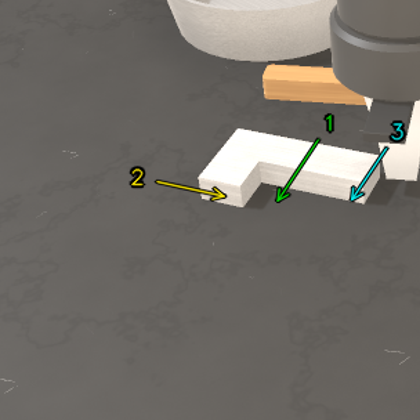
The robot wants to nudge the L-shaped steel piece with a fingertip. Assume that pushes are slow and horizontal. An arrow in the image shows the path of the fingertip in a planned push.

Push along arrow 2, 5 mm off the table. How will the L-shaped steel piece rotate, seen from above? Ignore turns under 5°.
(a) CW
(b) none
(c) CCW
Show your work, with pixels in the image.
The push goes from (156, 181) to (223, 196).
In the image, it goes mostly right.
The center of mass is at (284, 168).
The push's line passes below the center of mass.
Pushing right, below the center of mass, turns it counterclockwise.
Answer: c
